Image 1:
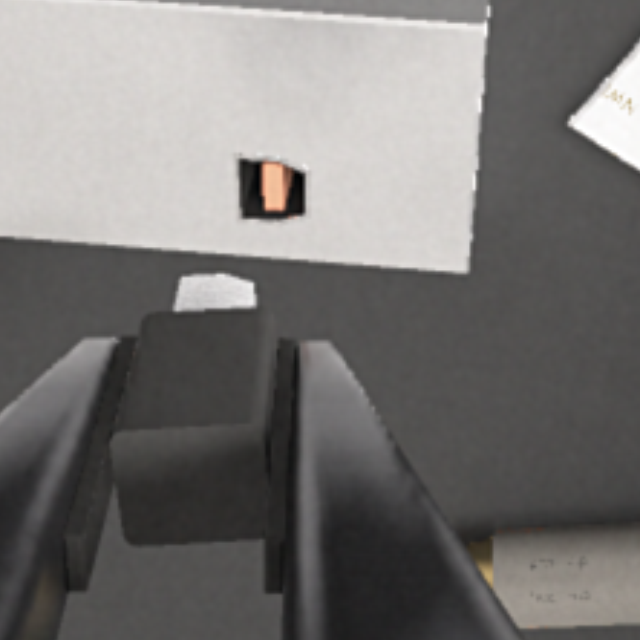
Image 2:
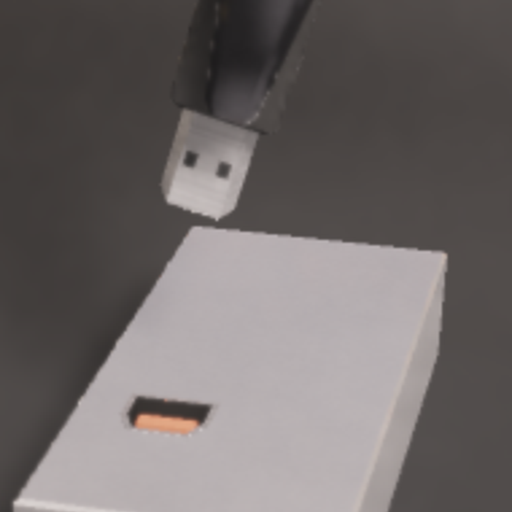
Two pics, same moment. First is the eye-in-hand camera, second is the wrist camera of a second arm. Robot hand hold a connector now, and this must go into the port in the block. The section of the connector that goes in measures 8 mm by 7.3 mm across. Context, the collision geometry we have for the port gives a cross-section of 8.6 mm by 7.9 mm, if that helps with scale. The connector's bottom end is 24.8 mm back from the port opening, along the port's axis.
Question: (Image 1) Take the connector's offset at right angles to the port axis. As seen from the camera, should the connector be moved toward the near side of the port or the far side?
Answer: far
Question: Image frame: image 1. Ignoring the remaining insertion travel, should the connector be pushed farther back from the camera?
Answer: Yes.
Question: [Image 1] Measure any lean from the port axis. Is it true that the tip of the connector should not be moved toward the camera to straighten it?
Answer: No
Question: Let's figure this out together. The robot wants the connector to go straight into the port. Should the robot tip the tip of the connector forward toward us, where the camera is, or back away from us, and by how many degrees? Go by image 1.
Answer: Forward toward us, 17 degrees.
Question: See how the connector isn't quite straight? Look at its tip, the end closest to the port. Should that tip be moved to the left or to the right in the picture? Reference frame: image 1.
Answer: Right
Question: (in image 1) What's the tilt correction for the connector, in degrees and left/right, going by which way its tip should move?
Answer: 3° right
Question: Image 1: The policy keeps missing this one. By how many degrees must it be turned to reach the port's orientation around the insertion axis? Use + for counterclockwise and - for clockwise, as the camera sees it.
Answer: -5°
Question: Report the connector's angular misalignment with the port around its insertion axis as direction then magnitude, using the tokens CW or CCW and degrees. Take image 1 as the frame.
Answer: CCW 5
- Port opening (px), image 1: (272, 191)
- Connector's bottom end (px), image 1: (220, 308)
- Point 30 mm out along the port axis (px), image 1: (227, 359)
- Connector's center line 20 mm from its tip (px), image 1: (206, 397)
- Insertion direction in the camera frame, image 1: [0.09, -0.65, 0.76]
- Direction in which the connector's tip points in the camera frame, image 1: [-0.04, -0.42, 0.91]
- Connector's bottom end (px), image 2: (197, 195)
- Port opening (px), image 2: (166, 415)
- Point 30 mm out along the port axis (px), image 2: (174, 149)
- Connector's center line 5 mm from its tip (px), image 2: (210, 154)
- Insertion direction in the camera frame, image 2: [-0.02, 0.88, 0.48]
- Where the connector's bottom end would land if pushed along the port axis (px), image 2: (190, 412)
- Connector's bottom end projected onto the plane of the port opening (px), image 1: (259, 174)
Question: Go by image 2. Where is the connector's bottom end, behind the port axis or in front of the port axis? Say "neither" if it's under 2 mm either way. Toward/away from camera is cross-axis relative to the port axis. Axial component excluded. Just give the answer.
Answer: neither
